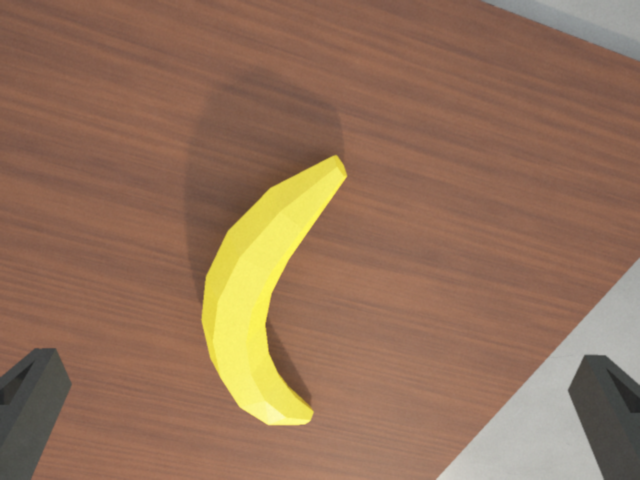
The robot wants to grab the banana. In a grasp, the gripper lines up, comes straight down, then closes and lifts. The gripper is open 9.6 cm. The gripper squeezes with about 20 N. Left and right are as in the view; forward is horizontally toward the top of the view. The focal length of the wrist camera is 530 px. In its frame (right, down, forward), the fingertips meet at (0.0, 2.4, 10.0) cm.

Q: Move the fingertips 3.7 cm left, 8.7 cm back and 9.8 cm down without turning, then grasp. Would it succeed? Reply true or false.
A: true

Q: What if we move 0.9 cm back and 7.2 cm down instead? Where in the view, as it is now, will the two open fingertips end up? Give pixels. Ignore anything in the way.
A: (165, 195) and (479, 199)

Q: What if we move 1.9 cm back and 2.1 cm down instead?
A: (121, 346) and (520, 350)

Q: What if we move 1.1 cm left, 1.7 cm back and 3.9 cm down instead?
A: (99, 289) and (459, 293)
